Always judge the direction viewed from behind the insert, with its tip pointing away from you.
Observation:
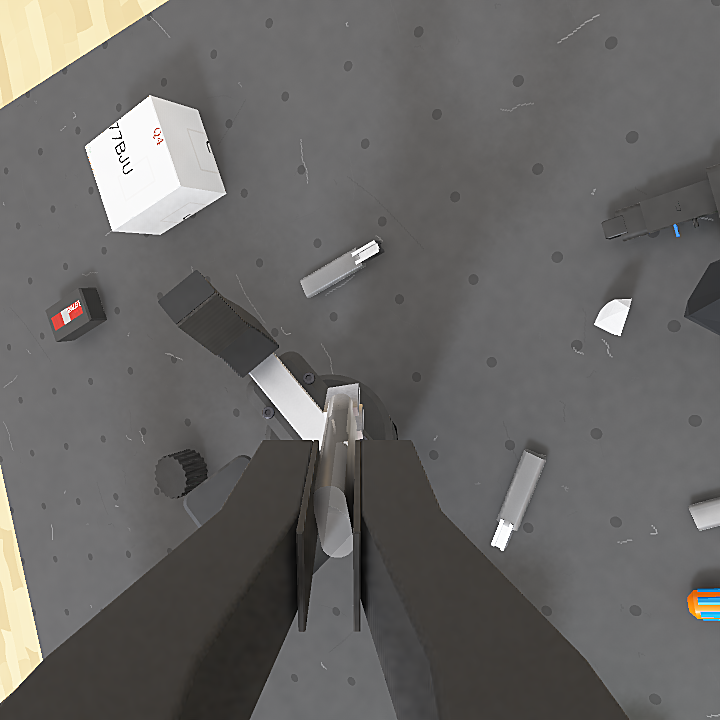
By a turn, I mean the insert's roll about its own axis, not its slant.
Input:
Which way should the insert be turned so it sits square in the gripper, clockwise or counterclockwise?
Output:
clockwise

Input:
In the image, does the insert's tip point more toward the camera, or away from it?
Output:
away

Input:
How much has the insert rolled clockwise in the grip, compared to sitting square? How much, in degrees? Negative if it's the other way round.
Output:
-10
